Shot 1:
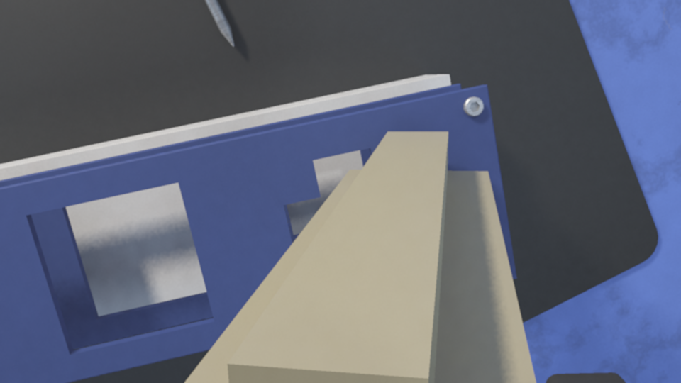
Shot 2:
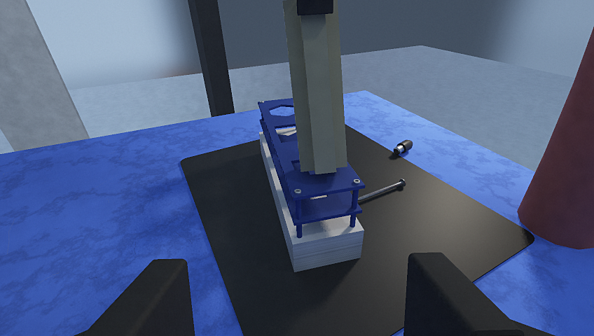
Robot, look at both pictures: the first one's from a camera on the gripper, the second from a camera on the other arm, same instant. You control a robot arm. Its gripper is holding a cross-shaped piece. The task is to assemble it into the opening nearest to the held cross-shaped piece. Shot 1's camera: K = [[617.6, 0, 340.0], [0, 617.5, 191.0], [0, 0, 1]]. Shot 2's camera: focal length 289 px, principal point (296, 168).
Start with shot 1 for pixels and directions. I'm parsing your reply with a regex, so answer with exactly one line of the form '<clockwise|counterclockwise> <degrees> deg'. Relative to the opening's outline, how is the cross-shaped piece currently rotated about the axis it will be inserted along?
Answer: clockwise 10.2 deg
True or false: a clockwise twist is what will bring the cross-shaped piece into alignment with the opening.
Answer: False
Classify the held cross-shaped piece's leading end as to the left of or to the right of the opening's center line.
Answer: right
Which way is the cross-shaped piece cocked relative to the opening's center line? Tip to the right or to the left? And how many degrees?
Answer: 16.1° right
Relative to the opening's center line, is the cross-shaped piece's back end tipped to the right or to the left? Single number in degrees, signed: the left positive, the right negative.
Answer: +16.1
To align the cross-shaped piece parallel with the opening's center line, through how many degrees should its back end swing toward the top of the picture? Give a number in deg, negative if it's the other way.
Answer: +3.9
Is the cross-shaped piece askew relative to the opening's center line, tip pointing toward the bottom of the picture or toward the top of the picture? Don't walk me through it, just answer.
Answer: up
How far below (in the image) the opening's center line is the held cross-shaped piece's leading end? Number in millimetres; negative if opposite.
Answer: -7.0
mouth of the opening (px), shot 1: (354, 218)
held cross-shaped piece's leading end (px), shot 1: (417, 198)
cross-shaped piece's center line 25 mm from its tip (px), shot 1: (411, 223)
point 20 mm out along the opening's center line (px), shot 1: (364, 235)
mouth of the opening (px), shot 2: (313, 162)
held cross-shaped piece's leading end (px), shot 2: (323, 166)
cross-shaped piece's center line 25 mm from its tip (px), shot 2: (320, 138)
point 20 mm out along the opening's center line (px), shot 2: (313, 143)
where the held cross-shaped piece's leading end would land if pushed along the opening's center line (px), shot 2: (322, 172)
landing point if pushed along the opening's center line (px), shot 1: (412, 194)
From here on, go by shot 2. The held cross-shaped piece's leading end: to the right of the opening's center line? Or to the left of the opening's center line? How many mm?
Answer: 8.7 mm right
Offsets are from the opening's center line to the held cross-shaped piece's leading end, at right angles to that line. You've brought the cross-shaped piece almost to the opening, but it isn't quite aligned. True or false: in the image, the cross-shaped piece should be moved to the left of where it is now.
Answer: True
